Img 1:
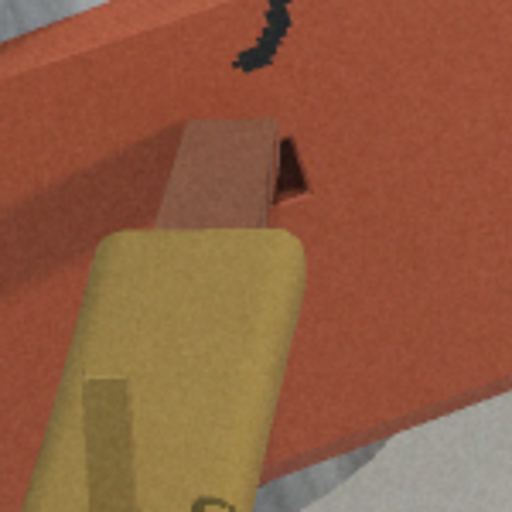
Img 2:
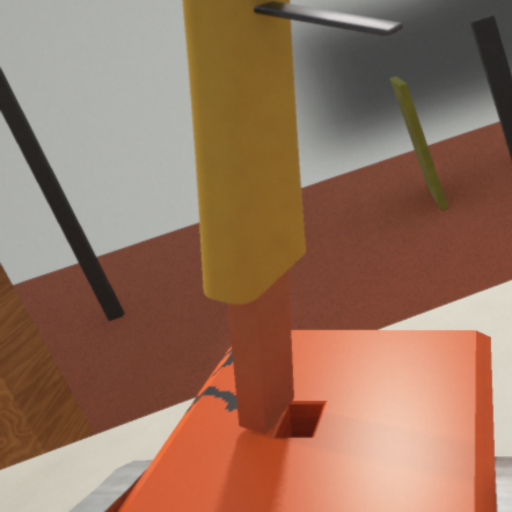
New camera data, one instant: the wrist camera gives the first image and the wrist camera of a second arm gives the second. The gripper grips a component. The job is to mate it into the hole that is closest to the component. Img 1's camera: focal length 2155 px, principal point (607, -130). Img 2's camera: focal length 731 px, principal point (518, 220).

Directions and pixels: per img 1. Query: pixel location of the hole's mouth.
(251, 183)
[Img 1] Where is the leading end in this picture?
(234, 140)
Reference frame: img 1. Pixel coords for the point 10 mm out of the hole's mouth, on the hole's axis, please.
(262, 250)
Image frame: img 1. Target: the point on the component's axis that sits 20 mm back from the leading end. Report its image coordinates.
(182, 341)
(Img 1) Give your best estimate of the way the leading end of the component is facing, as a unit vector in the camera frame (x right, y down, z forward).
[-0.06, -0.29, 0.96]
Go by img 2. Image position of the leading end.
(267, 413)
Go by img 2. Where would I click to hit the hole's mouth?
(299, 418)
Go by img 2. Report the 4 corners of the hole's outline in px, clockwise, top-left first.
(289, 402), (324, 402), (311, 436), (273, 436)
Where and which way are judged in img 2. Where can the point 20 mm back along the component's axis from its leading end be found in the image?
(252, 194)
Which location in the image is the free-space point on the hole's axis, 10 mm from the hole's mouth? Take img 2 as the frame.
(291, 307)
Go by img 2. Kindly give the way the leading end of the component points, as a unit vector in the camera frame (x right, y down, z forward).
[-0.11, 0.88, 0.46]
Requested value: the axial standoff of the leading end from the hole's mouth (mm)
0.5
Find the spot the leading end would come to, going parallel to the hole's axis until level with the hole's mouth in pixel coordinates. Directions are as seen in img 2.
(268, 419)
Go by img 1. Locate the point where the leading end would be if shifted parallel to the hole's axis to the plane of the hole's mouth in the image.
(234, 136)
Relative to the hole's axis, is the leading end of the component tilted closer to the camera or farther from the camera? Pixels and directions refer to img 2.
Farther
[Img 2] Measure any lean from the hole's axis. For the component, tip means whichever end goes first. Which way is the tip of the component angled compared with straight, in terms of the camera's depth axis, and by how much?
Away from the camera, 11°
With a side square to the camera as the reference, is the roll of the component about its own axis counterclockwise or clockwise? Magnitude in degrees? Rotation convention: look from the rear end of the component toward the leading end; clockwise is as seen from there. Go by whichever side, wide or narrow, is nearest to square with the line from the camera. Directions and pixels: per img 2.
34° clockwise
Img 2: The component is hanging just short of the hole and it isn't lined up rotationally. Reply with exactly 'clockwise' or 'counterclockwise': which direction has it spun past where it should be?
clockwise
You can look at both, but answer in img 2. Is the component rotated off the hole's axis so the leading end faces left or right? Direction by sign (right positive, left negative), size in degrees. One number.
-1
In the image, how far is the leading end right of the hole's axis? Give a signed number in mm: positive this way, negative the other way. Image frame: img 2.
-2.5
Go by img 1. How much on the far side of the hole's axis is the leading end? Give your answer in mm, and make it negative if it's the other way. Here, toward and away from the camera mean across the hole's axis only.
-2.5
